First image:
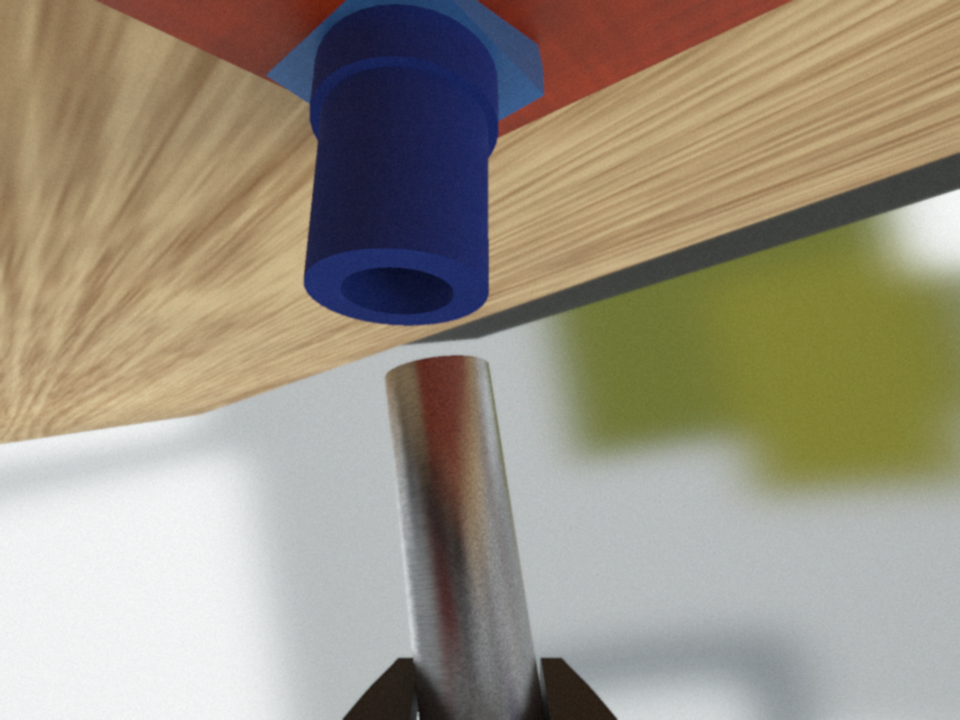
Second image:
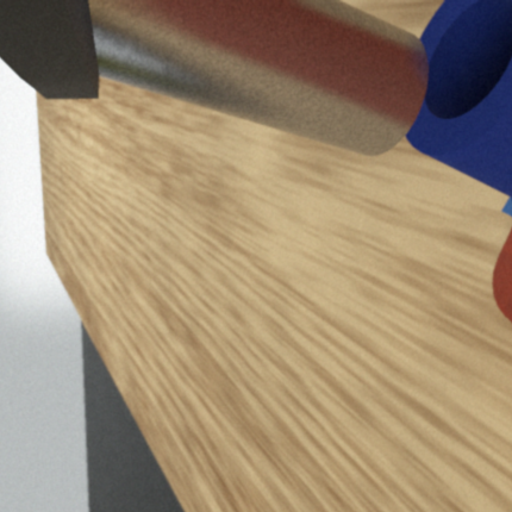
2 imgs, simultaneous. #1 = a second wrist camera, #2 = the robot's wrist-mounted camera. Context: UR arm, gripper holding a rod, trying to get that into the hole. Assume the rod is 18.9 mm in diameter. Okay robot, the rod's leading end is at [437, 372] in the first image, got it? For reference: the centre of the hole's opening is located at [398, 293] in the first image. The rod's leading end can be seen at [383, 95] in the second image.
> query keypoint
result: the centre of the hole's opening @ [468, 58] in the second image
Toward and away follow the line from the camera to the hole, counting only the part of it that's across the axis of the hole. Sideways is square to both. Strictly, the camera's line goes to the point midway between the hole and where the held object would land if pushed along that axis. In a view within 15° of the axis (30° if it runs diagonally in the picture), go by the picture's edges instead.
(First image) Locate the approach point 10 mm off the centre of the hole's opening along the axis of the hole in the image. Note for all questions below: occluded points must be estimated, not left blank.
[395, 347]

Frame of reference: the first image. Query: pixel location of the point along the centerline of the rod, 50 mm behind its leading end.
[477, 680]

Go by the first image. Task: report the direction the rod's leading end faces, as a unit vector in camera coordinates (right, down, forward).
[-0.15, -0.94, 0.29]

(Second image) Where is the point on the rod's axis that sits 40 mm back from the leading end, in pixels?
[163, 13]

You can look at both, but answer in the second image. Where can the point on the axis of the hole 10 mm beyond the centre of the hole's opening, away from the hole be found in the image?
[426, 31]

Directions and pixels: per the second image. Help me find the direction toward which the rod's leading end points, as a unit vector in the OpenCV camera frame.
[0.83, -0.01, 0.56]

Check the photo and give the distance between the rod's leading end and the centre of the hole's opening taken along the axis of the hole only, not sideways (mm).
11.8 mm

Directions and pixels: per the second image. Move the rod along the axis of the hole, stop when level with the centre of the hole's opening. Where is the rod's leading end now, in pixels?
[433, 122]

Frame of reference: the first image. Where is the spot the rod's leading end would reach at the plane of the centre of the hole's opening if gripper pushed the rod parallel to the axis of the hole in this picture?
[438, 311]

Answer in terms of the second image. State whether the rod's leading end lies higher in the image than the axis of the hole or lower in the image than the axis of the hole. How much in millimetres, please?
lower, 10.6 mm

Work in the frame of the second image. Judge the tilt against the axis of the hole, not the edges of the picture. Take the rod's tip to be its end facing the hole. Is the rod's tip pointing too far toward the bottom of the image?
No

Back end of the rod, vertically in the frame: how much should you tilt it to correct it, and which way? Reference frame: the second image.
5°, up

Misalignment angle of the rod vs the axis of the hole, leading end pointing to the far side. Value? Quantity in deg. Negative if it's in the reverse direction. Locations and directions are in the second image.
7

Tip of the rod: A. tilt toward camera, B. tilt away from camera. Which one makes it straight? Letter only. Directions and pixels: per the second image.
A

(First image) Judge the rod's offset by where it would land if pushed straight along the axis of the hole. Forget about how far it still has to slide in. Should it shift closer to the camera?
Yes

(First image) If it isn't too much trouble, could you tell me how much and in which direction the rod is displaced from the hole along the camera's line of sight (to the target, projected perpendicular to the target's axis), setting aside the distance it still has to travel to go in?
7.6 mm away from the camera
